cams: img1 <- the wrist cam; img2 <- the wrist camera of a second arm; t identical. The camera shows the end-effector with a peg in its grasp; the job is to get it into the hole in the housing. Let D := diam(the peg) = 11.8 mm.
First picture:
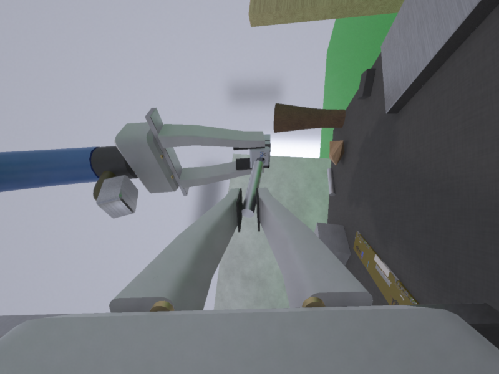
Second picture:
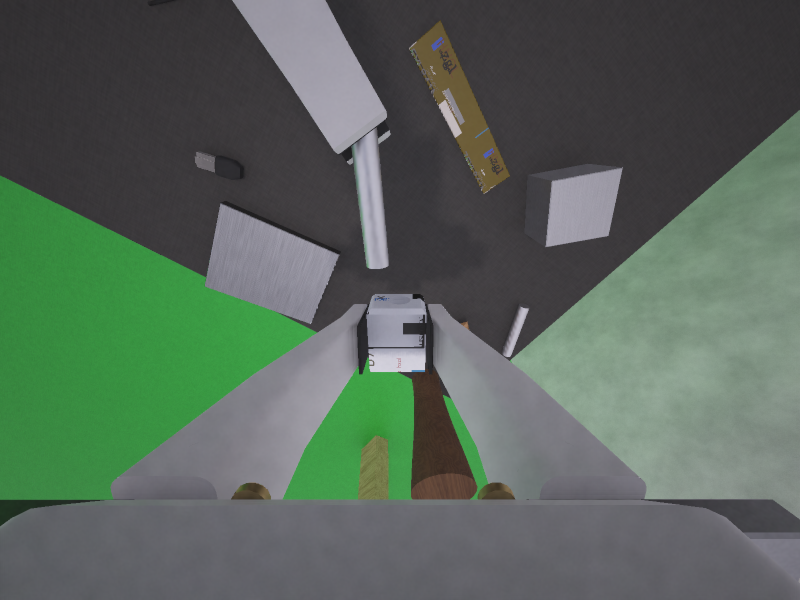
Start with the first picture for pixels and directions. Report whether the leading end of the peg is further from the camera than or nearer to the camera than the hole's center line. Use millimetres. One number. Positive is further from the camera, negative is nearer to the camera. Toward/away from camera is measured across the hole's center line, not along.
-11

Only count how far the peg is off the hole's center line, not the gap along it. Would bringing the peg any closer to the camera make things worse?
Yes

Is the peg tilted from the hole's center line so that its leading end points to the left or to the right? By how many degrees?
6° right

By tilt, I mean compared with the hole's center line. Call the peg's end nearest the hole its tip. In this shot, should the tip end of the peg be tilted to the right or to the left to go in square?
It should be tilted to the left.

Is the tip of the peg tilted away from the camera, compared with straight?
Yes

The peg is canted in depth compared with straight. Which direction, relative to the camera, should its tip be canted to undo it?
Toward the camera

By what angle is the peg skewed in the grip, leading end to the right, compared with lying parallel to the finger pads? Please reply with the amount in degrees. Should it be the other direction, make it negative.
+10
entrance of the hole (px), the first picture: x=260, y=161
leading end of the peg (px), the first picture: x=258, y=164
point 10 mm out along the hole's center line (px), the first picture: x=260, y=166
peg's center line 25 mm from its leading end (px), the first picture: x=255, y=178
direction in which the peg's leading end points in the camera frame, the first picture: [0.16, -0.69, 0.71]
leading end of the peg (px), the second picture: x=377, y=265
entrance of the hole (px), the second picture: x=399, y=300
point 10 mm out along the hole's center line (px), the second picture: x=399, y=283
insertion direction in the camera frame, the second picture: [0.00, 0.93, 0.37]
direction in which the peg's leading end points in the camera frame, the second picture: [0.06, 0.88, 0.46]
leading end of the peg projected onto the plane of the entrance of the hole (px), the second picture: x=379, y=301
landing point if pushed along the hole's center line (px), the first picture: x=258, y=154
